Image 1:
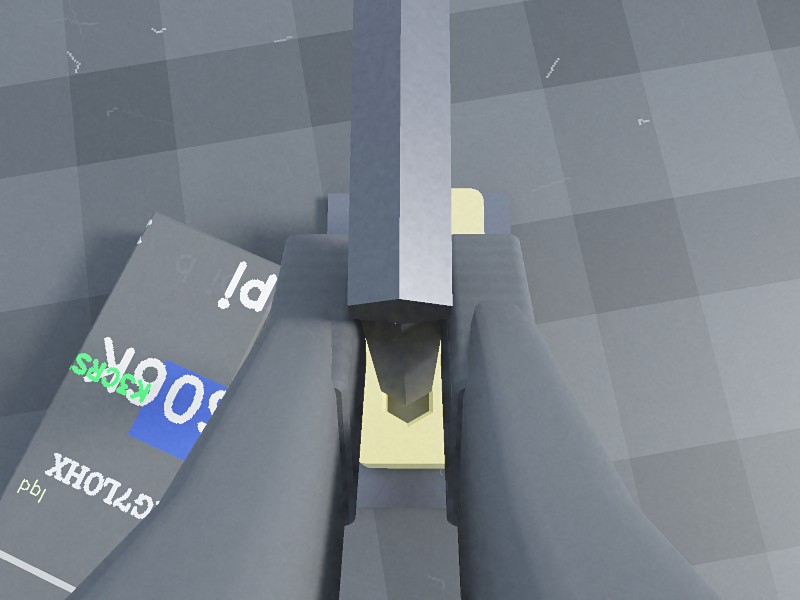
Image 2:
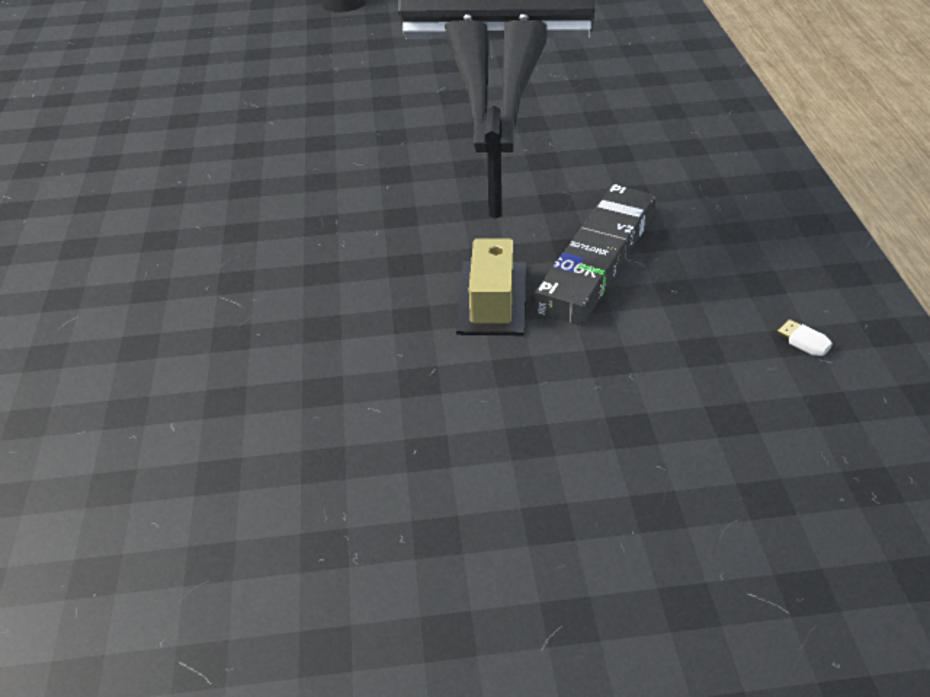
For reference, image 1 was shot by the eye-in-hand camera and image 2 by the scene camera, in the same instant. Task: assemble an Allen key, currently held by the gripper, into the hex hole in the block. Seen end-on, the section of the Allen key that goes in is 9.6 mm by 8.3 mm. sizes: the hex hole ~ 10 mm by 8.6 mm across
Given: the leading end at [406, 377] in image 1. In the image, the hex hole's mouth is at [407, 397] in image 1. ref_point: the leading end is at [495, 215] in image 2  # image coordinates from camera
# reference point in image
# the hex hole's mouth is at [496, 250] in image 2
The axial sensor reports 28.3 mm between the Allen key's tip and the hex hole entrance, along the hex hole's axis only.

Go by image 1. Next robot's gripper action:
It's lined up and straight, so slide it straight in.

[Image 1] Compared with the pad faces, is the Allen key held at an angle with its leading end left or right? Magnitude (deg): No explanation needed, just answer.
0°
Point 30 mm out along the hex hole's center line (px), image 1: [406, 376]
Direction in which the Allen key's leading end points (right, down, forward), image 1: [0.01, 0.23, 0.97]
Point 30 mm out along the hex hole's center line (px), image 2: [495, 212]
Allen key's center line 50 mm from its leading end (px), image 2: [494, 147]
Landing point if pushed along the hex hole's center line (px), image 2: [496, 250]
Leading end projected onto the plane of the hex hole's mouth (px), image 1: [407, 397]
